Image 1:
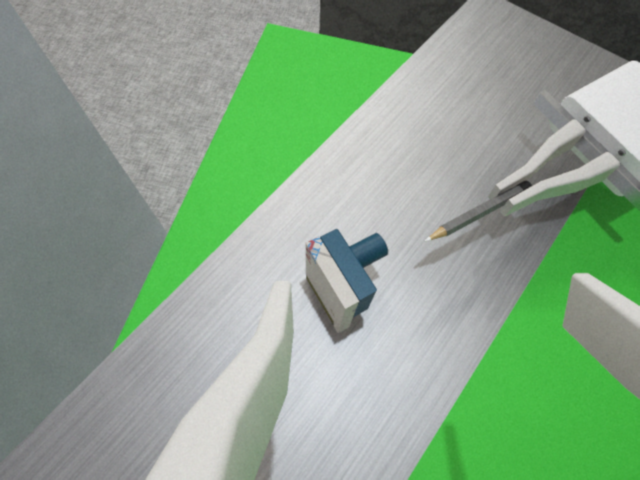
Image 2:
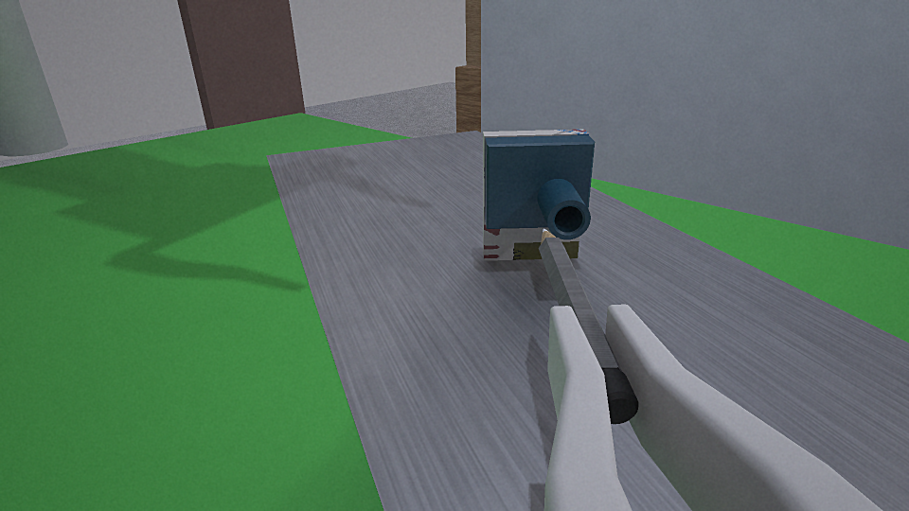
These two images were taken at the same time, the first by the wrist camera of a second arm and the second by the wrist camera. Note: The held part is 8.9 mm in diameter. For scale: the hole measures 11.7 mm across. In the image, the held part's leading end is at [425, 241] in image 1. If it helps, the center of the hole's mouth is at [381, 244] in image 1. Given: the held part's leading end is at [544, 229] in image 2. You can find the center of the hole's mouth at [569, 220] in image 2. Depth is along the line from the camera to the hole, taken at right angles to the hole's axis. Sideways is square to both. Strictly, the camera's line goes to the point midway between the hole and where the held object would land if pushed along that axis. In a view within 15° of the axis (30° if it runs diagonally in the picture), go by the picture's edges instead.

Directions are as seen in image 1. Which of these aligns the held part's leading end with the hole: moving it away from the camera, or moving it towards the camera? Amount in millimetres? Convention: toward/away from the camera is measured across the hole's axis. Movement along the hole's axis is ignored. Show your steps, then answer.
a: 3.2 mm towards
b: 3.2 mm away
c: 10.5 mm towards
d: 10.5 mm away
Image 1: leading end at [425, 241], hole at [381, 244]
Image 2: leading end at [544, 229], hole at [569, 220]
Let g be the gap along the axis, d the offset away from image 1's camera, and s the offset downward in image 1
s ≈ 12.3 mm
In image 1 it looks 27.1 mm out along the axis: 0.94 g - 0.35 d + 0.01 s = 27.1
In image 2 it looks -1.2 mm out along the axis: 0.43 g + 0.88 d - 0.21 s = -1.2
Solving: g = 24.8 mm, d = -10.5 mm
=> d
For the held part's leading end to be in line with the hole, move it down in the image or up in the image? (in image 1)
Up
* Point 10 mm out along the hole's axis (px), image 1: [393, 237]
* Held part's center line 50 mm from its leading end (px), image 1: [482, 210]
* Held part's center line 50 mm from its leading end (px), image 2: [573, 300]
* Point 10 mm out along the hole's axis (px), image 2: [574, 230]
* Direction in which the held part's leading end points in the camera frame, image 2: [-0.01, -0.44, 0.90]
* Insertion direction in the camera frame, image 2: [-0.01, -0.44, 0.90]
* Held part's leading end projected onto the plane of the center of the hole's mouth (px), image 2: [534, 205]
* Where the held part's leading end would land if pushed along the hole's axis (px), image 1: [394, 257]
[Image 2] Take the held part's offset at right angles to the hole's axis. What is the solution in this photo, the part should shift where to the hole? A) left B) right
B
